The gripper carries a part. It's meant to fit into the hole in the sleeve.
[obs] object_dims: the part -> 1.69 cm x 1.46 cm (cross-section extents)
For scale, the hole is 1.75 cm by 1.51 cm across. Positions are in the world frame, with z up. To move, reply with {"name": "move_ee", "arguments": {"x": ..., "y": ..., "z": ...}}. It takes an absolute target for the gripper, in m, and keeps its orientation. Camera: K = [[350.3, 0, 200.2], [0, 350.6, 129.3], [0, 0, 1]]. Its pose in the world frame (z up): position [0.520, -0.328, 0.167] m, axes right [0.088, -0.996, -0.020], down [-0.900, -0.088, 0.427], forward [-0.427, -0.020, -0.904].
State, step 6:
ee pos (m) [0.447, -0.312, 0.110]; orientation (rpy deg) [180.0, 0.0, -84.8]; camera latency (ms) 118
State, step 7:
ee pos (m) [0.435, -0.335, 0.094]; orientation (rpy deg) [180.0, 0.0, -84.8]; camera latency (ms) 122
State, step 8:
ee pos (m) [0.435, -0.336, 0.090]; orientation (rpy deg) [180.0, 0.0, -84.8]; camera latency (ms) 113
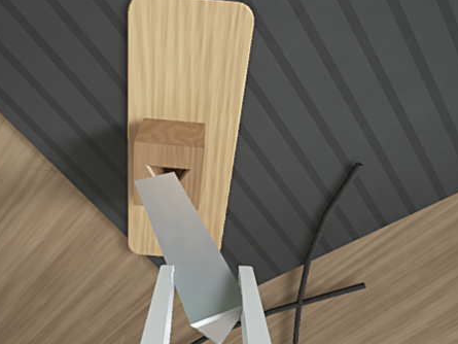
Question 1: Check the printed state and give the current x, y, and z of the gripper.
[0.435, -0.336, 0.090]
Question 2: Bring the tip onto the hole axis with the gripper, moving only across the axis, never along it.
{"name": "move_ee", "arguments": {"x": 0.429, "y": -0.340, "z": 0.090}}
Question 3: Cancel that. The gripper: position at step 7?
[0.435, -0.335, 0.094]
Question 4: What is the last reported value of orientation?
[180.0, 0.0, -84.8]
